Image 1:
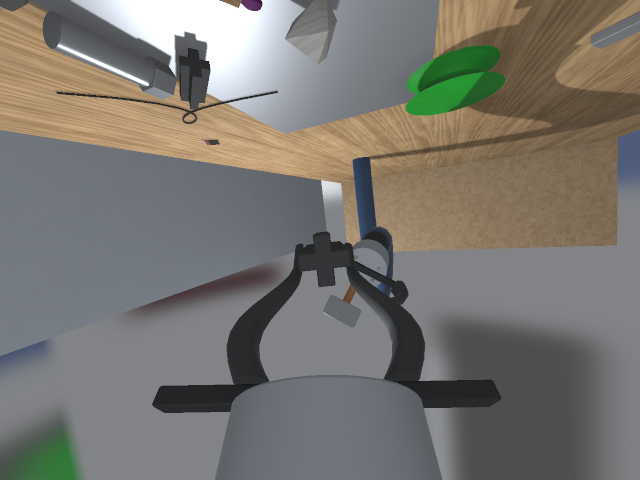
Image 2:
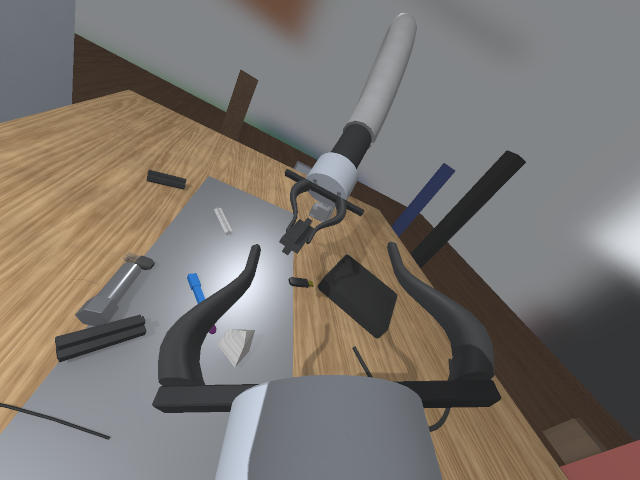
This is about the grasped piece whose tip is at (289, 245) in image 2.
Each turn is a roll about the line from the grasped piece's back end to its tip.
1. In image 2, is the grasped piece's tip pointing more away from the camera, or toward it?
Toward
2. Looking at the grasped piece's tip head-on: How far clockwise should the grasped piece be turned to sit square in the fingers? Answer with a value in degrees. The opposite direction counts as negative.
-5
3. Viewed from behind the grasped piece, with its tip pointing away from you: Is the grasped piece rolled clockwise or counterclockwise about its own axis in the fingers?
Counterclockwise
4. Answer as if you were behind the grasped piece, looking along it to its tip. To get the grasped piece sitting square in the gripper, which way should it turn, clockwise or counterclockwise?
Clockwise
